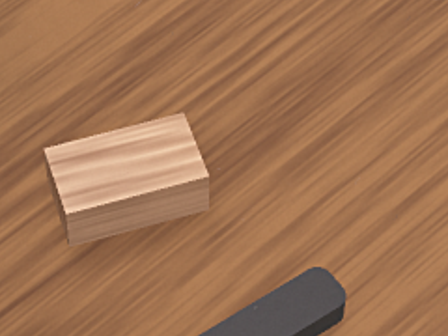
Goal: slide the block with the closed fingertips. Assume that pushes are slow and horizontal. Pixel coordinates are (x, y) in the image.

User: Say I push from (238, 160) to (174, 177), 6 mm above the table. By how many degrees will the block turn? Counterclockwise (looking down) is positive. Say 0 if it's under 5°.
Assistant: 0

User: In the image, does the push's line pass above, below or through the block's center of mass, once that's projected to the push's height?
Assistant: Through it
